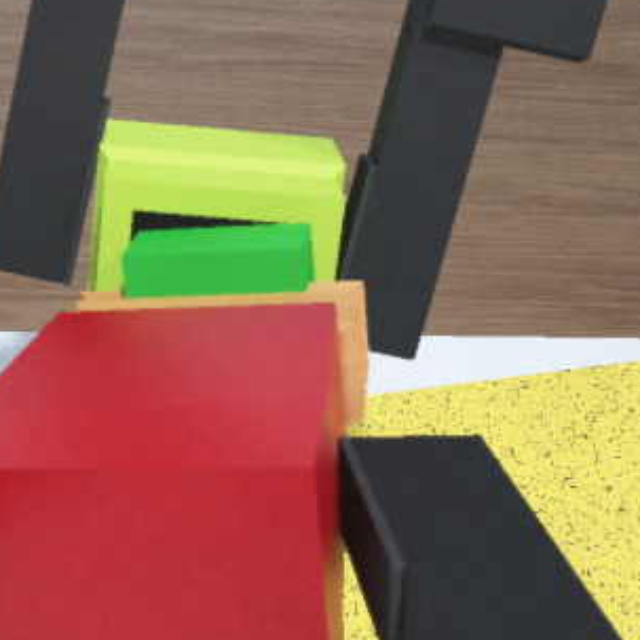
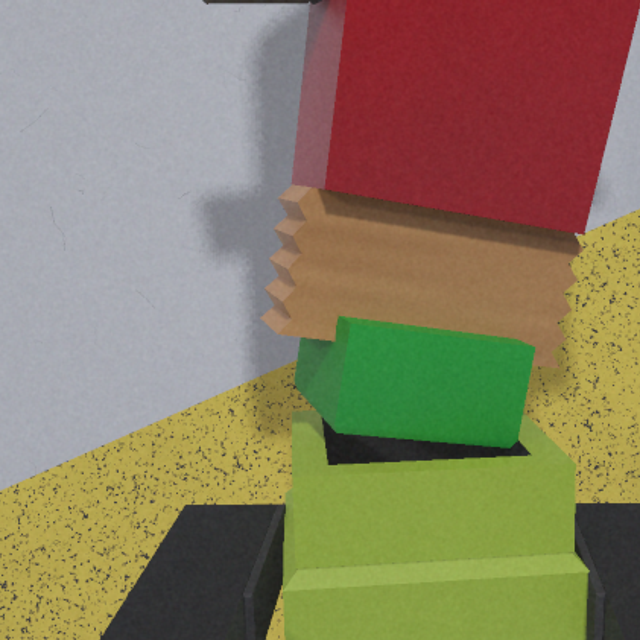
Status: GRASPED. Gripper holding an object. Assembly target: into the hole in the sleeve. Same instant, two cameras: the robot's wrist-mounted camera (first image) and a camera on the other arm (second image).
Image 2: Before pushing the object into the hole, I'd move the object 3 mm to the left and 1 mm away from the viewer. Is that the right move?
No. That move goes the wrong way. Swing the object's rear end 10.5° to the left, pivoting on its tip. Turn it 11.4° clockwise, as seen from its rear end. Move the object 3 mm to the right and 1 mm away from the viewer. Then guide it straight in.
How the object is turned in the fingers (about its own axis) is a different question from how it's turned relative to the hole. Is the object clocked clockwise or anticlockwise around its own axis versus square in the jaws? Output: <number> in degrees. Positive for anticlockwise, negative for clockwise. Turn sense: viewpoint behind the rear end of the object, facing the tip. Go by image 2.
5.4
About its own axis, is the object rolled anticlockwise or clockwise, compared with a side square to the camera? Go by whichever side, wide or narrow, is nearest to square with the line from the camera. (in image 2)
anticlockwise
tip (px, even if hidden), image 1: (232, 306)
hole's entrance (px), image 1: (212, 301)
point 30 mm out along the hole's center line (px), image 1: (221, 390)
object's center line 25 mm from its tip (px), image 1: (203, 376)
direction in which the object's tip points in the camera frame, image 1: [0.23, -0.26, 0.94]
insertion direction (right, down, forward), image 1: [0.05, -0.28, 0.96]
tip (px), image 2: (398, 417)
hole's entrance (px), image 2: (418, 434)
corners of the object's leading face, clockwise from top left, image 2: (297, 390), (447, 405), (509, 448), (336, 433)
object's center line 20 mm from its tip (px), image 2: (424, 262)
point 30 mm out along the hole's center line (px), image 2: (415, 197)
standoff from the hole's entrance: 2 mm
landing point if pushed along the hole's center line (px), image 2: (398, 436)
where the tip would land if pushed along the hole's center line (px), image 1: (231, 299)
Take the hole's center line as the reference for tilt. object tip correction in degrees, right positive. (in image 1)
-10.4
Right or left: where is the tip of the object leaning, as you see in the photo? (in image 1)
right
